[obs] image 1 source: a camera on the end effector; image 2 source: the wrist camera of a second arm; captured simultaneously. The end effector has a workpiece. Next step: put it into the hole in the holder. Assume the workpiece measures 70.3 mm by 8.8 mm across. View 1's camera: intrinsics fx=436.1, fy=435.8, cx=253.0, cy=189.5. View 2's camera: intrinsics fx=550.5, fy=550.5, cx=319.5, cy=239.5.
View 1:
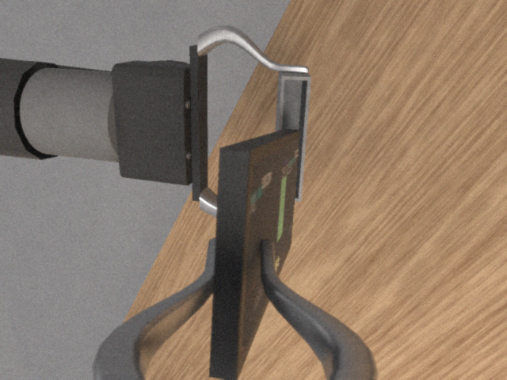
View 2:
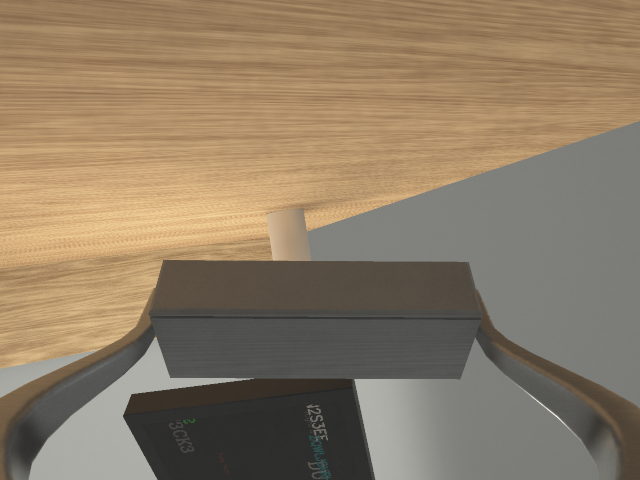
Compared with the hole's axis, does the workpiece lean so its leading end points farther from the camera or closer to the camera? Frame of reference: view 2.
farther

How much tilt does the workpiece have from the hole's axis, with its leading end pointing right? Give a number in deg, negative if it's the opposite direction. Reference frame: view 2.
-9

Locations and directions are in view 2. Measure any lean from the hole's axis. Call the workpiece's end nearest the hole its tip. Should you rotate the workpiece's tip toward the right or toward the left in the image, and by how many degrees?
Toward the right, 9°

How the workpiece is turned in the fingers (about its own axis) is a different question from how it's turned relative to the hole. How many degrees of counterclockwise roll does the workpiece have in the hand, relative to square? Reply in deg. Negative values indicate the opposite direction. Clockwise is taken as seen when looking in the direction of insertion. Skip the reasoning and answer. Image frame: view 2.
-1

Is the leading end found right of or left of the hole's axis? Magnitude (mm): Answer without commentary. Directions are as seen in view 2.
23.8 mm left

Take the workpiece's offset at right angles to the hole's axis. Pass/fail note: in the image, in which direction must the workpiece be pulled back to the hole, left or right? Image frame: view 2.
Right
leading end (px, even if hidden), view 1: (288, 188)
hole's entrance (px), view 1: (291, 142)
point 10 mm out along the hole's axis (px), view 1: (293, 146)
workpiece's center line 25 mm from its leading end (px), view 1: (282, 196)
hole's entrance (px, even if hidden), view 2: (315, 351)
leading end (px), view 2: (236, 390)
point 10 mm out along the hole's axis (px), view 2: (315, 370)
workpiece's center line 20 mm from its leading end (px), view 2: (253, 433)
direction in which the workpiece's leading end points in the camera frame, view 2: [-0.18, -0.84, -0.52]
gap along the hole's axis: 17.7 mm
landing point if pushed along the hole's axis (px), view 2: (230, 357)
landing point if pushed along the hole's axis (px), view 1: (286, 178)
